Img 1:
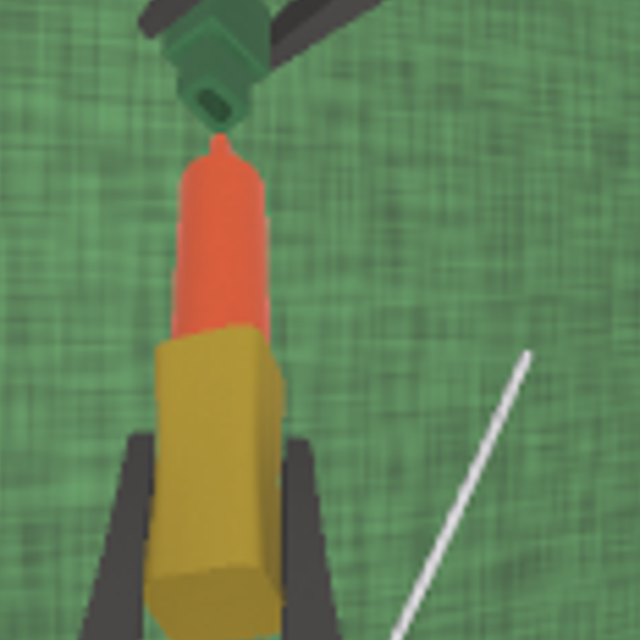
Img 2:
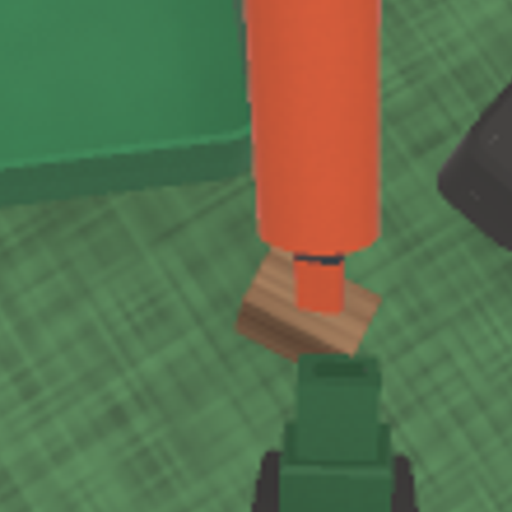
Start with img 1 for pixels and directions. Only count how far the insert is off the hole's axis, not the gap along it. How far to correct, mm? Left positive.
1.2 mm
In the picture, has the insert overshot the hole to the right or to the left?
It has overshot to the right.
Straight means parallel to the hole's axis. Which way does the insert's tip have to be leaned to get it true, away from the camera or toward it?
Away
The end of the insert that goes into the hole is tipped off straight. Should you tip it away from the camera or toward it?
away
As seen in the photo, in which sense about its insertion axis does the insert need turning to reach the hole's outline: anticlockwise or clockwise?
anticlockwise
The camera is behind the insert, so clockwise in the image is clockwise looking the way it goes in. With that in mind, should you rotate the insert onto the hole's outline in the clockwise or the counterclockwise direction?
Rotate it in the counterclockwise direction.
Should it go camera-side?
Yes.
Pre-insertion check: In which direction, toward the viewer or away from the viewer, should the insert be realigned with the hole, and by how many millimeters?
Toward the viewer, 1.3 mm
